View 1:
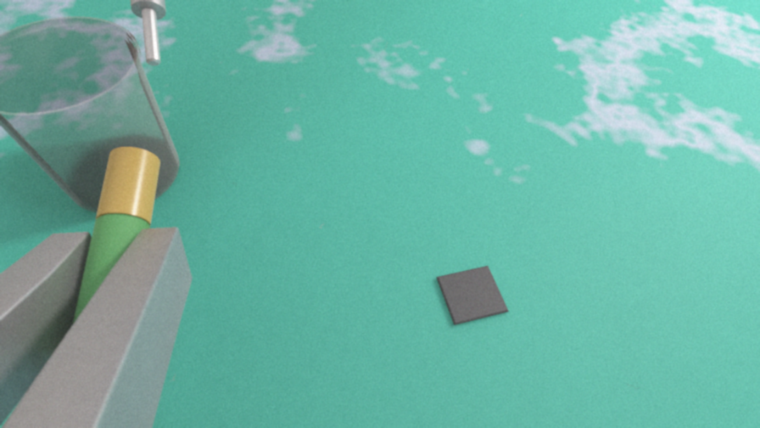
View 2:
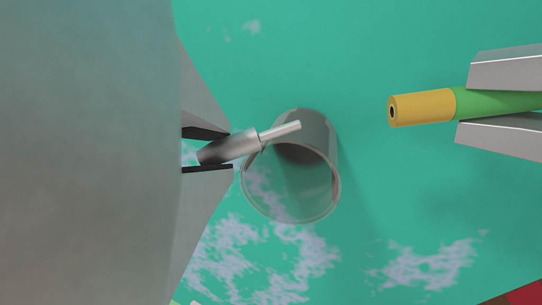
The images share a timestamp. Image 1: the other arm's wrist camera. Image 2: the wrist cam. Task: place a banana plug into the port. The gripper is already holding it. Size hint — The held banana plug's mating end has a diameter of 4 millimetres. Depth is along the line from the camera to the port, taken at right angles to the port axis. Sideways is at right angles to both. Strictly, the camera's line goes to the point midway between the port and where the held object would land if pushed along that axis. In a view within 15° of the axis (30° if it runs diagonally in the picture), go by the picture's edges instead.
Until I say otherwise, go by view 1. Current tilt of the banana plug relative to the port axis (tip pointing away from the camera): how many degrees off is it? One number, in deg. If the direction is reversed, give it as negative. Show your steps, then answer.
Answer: Tip at [153, 63]
20 mm back along its center line: [148, 5]
If it were straight, that would be at [162, 17]
The difference has a component of 8.5 px nearer to the camera
At about 2.37 px/mm, that's 8.5 / 2.37 = 3.6 mm
Its rear end leans asin(3.6 / 20) = 10° that way, so its tip points further from the camera
=> +10

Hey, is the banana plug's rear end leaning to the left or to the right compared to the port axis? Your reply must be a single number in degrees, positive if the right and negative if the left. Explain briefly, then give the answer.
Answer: Tip at [153, 63]
20 mm back along its center line: [148, 5]
If it were straight, that would be at [162, 17]
The difference has a component of 15.9 px to the left
At about 3.68 px/mm, that's 15.9 / 3.68 = 4.3 mm
Its rear end leans asin(4.3 / 20) = 12° that way, so its tip points to the right
=> -12
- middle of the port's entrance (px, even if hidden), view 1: [135, 159]
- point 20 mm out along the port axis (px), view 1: [146, 101]
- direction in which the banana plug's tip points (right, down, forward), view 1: [0.16, 0.97, -0.15]
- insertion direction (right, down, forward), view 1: [0.08, 0.91, -0.42]
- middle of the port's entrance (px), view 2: [391, 111]
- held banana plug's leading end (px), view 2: [300, 123]
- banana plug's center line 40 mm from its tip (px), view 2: [205, 156]
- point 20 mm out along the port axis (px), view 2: [337, 119]
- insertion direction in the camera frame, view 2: [0.98, -0.11, -0.16]
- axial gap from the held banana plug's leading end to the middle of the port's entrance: 34.6 mm
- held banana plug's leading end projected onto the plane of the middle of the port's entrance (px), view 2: [391, 111]
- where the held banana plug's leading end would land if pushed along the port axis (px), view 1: [135, 159]

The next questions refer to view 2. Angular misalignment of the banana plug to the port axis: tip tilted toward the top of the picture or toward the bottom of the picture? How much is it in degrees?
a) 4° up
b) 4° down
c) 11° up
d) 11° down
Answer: c

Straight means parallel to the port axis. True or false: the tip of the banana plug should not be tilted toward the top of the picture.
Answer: True
